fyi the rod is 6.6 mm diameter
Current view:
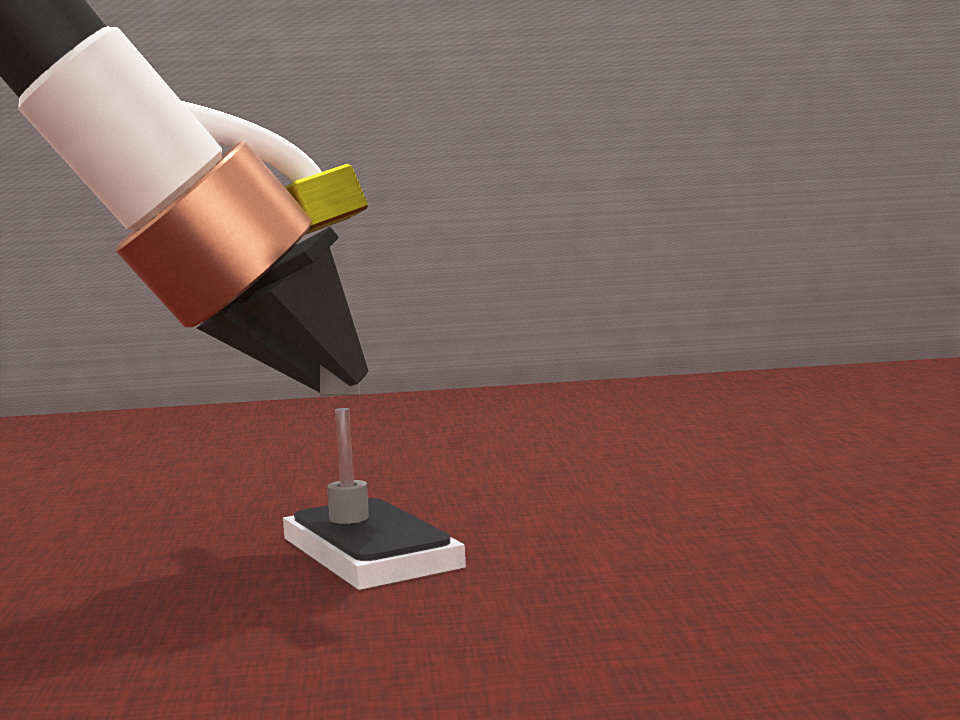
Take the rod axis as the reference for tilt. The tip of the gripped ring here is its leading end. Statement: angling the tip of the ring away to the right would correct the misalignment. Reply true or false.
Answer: true

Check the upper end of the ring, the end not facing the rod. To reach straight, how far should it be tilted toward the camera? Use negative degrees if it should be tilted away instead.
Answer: 11°

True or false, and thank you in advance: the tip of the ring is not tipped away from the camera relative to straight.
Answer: True

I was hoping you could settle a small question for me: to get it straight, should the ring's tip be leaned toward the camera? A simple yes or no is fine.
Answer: No
